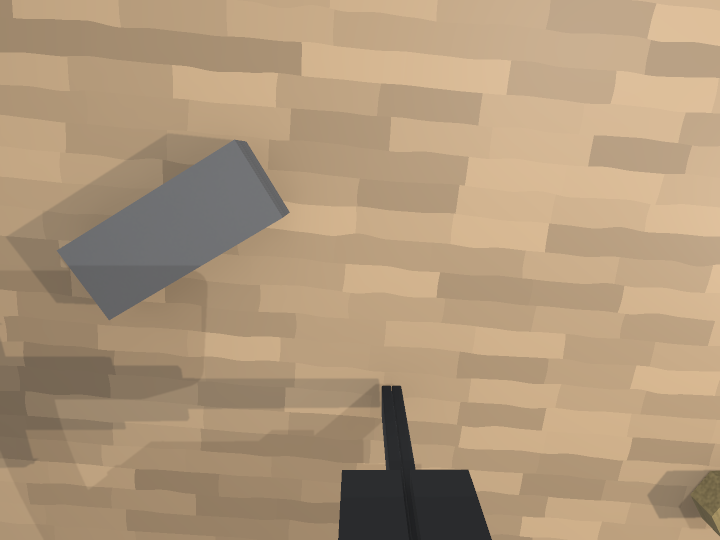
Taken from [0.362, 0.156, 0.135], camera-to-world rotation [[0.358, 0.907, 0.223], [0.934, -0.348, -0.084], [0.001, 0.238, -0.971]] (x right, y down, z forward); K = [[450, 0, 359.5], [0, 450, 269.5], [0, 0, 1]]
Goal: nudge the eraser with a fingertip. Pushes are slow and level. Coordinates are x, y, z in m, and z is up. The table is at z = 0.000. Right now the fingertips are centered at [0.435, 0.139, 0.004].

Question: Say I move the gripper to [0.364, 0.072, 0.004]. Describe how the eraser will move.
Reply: It slides, and turns clockwise by about 25° (seen from above).
